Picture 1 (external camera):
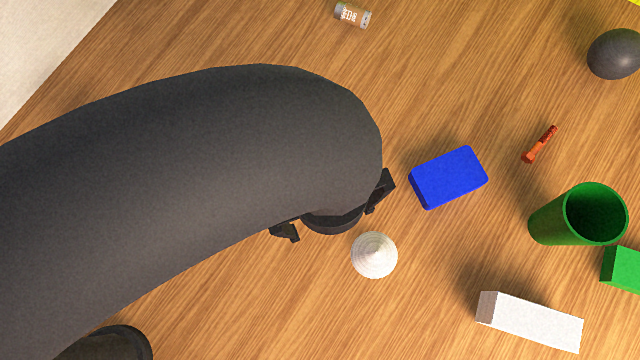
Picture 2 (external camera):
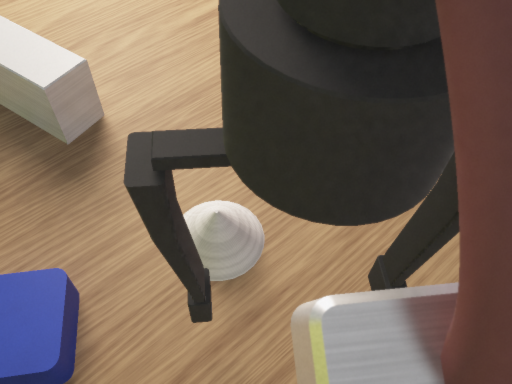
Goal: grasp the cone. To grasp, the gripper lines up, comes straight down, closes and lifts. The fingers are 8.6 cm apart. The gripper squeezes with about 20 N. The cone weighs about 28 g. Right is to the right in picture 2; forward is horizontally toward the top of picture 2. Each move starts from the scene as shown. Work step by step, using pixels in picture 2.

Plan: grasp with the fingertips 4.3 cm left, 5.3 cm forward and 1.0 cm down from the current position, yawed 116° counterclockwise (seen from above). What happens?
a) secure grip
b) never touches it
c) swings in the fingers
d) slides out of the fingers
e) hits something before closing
Open fingertips: (186, 174) and (254, 275)
Their height above the table: 1.9 cm
Way in: clear.
The fingers overlap it by 1.3 cm from their tips.
They meet a corner or a slope.
That's too steep for friction to hold.
Answer: d

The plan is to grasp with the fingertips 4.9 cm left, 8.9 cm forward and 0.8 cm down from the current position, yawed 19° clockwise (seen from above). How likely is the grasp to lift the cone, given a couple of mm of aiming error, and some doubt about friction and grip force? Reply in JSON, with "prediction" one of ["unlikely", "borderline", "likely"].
Open fingertips: (148, 161) and (274, 186)
Their height above the table: 2.1 cm
Way in: clear.
Between the pads: nothing. They close 1.6 cm to the side of it.
Answer: {"prediction": "unlikely"}
